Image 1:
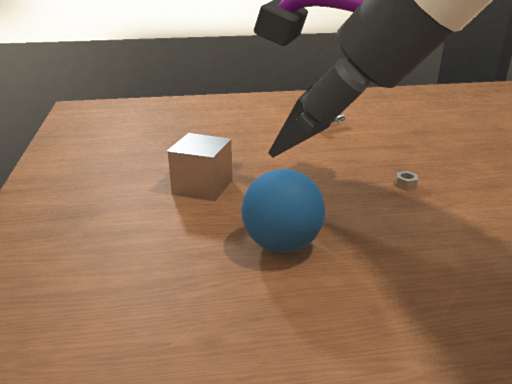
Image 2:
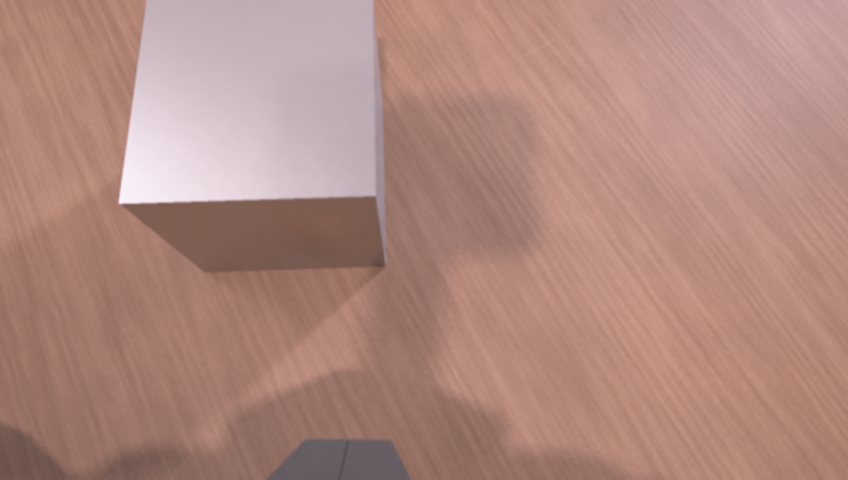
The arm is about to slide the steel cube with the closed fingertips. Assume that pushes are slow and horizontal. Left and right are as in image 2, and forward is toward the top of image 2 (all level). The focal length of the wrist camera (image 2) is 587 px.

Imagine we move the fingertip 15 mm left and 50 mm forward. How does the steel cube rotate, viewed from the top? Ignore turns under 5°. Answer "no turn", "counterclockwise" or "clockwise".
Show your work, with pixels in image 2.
The push goes from [349, 451] to [279, 173].
In image 2, it goes mostly up.
The center of mass is at [280, 146]. Projected to the push's height, it's at [263, 109].
The push's line passes through the center of mass.
Pushing up, through the center of mass, slides it with almost no turn.
Answer: no turn

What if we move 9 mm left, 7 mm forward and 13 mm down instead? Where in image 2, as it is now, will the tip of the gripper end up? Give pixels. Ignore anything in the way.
[308, 413]

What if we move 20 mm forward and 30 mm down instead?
[366, 355]
